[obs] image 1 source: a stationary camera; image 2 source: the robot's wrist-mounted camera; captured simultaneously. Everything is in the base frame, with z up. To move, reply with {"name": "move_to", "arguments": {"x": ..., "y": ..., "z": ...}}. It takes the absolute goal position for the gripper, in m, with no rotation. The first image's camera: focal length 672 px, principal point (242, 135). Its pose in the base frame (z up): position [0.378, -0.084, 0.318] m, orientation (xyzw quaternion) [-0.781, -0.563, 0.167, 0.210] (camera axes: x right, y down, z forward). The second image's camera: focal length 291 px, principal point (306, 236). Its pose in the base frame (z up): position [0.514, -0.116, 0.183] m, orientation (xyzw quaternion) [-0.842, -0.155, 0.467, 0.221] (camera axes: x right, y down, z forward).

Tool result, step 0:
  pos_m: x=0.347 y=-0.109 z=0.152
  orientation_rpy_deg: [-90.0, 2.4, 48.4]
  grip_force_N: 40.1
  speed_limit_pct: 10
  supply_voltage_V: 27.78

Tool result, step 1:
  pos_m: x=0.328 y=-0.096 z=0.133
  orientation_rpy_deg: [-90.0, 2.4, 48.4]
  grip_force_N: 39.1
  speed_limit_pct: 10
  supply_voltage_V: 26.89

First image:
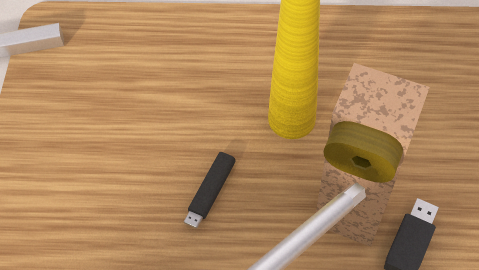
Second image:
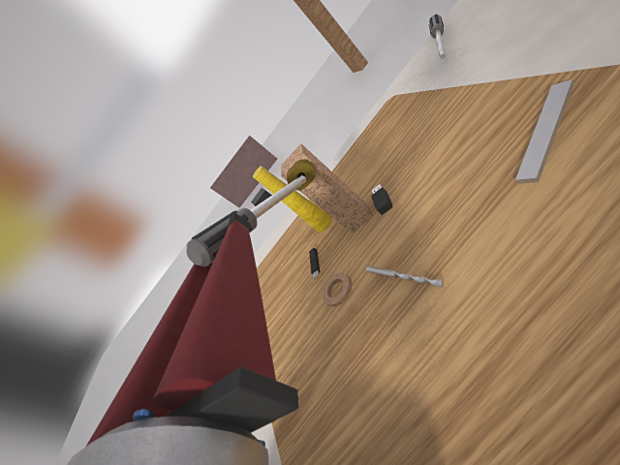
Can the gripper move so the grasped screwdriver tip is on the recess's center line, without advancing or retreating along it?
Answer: {"name": "move_to", "arguments": {"x": 0.326, "y": -0.098, "z": 0.131}}
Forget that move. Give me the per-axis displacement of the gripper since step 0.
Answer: x=-0.019 y=0.013 z=-0.019
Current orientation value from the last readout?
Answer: [-90.0, 2.4, 48.4]
